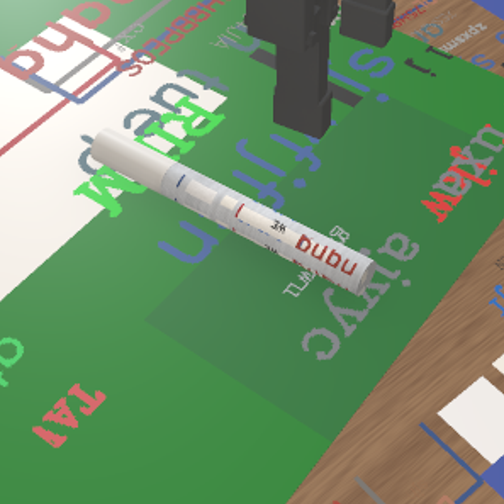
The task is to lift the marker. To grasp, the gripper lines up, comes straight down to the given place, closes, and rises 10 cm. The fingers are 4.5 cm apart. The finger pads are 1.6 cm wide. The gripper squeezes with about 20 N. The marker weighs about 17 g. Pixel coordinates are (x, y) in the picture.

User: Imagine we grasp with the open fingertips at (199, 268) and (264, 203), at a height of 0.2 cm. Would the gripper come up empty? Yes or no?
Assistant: No
